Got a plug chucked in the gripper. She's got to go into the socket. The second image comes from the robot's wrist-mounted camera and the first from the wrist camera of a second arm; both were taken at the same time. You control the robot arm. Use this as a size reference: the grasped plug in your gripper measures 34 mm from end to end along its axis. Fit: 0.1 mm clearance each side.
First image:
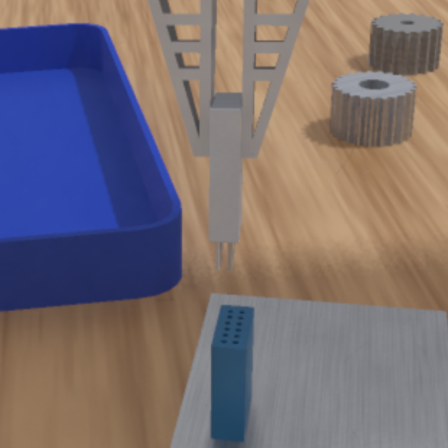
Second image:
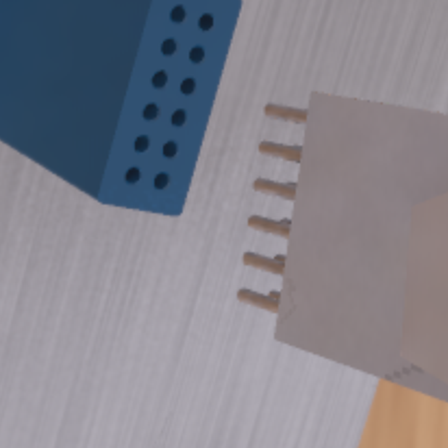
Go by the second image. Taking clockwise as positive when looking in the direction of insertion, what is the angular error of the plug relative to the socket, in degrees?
-4°
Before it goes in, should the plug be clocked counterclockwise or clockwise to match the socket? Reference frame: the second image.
clockwise
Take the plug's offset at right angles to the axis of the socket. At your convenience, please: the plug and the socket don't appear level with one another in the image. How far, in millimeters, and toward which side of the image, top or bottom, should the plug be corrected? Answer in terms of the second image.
Toward the top, 3.3 mm
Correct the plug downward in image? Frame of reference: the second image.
No
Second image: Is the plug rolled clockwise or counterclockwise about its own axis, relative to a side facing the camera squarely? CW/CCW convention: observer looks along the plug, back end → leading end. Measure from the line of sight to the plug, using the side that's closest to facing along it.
counterclockwise
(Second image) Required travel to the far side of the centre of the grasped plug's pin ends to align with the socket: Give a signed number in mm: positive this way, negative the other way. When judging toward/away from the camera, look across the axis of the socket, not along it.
0.8
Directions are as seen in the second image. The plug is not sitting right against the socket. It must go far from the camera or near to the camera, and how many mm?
Far from the camera, by 0.8 mm.
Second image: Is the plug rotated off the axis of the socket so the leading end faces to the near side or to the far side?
far side
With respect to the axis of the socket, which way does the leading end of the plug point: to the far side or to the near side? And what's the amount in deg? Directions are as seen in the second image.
far side, 3 deg
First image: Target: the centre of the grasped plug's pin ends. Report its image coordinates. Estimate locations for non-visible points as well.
(225, 259)
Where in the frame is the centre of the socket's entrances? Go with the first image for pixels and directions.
(233, 326)
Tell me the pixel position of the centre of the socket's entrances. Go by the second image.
(170, 99)
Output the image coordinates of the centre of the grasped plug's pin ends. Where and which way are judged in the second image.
(271, 205)
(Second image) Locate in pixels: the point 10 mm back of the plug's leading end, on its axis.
(358, 227)
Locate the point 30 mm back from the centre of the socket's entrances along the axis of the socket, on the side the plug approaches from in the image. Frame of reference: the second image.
(402, 216)
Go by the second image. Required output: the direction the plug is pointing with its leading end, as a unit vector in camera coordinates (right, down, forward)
[-0.65, -0.22, 0.73]
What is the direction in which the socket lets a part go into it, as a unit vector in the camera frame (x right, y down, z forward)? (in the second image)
[-0.63, -0.36, 0.69]
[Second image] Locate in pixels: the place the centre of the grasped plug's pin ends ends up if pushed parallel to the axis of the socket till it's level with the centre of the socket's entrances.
(142, 134)
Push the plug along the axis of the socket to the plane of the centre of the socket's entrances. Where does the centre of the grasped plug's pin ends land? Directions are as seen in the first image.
(224, 332)
